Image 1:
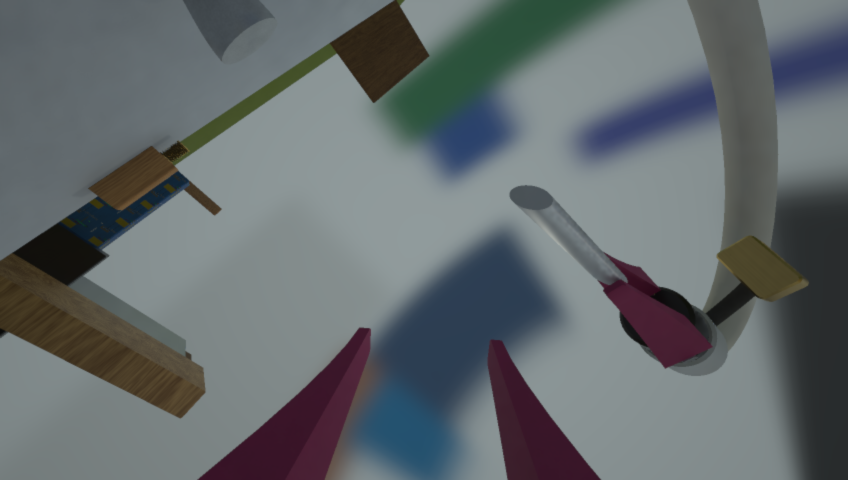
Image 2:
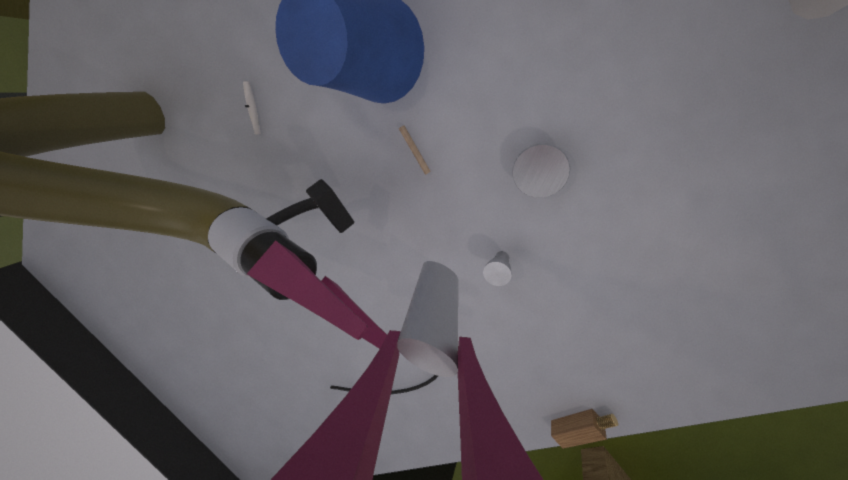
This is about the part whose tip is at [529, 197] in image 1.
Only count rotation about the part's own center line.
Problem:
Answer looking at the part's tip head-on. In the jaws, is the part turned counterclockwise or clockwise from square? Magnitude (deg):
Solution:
25° counterclockwise
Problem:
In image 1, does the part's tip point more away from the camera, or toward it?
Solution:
Toward
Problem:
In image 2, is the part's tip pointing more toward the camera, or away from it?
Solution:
Away
